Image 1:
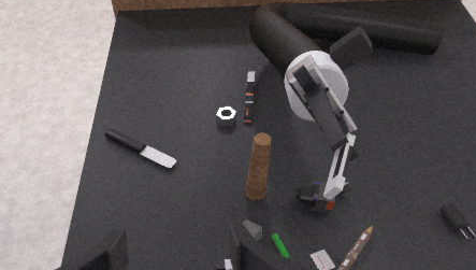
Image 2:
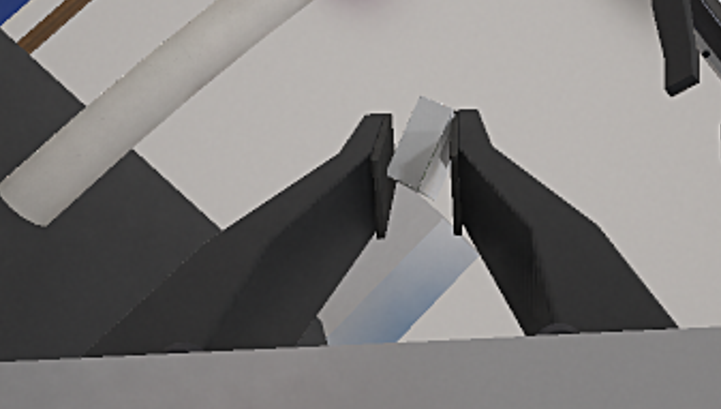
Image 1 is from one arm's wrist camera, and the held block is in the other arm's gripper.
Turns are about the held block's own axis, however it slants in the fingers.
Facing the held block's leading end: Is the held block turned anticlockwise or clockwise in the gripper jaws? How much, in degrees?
26° anticlockwise

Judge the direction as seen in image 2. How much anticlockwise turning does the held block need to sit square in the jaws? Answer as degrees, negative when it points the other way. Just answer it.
26

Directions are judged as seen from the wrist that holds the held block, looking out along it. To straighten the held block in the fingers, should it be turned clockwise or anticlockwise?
anticlockwise

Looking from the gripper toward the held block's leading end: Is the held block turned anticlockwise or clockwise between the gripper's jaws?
clockwise
